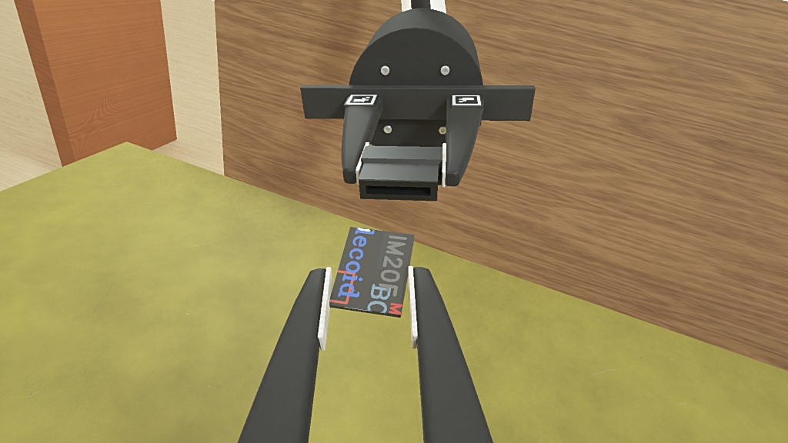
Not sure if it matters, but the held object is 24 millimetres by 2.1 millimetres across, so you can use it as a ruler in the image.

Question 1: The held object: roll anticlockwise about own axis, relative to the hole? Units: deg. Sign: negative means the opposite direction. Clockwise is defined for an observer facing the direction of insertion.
-3
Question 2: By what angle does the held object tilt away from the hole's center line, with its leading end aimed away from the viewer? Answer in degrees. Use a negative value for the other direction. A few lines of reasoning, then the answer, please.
If it were straight, the held object would be seen about 37° from end-on
It's seen about 56° from end-on
Its back end leans 56 - 37 = 19° away from the viewer, so its leading end points toward the viewer
=> -19
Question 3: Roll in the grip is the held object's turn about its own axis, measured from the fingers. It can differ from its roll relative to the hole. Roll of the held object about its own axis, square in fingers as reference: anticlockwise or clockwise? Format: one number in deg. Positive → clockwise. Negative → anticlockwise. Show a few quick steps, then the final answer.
Across its leading end, its midline runs from (350, 228) to (414, 235)
Square in the fingers, that would run from (350, 227) to (414, 236)
So it's rolled about 2° anticlockwise
=> -2
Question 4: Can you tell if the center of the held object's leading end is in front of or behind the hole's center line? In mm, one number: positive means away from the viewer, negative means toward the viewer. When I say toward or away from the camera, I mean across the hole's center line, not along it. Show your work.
Leading end at (382, 232), hole at (397, 190)
Gap along the axis ≈ 19.5 mm
Pushed straight in, it lands at (388, 203)
Its miss has a component of 14.4 px away from the viewer
Scale that way ≈ 2.1 px/mm
Offset = 14.4 / 2.1 = 6.9 mm
=> 6.9
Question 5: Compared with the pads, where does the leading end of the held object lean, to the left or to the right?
right
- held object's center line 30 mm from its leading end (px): (365, 305)
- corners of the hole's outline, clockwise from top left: (365, 185), (430, 187), (430, 195), (366, 193)
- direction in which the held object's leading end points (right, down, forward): [0.17, -0.79, 0.59]
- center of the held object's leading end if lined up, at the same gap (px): (392, 218)
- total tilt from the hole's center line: 18°
